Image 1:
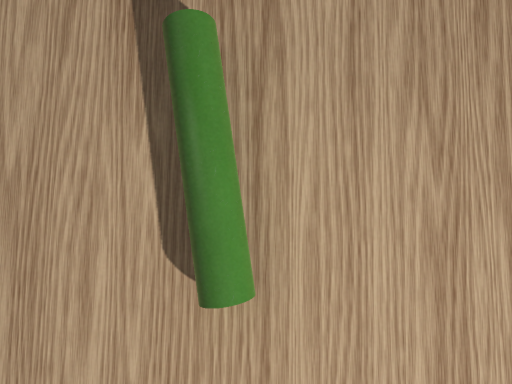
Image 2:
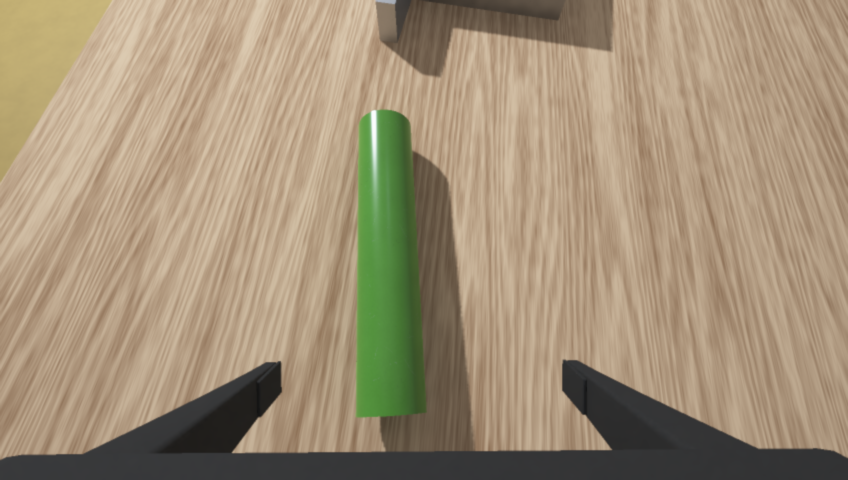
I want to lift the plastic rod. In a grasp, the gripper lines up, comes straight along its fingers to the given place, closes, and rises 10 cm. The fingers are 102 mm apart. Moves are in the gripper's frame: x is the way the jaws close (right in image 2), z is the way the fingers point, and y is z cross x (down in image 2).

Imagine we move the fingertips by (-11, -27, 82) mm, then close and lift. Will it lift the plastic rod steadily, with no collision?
Yes

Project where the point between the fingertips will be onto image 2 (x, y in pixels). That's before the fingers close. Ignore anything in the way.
(401, 273)

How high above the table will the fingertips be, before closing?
11 mm

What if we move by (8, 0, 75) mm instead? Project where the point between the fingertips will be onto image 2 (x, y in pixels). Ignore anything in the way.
(435, 322)
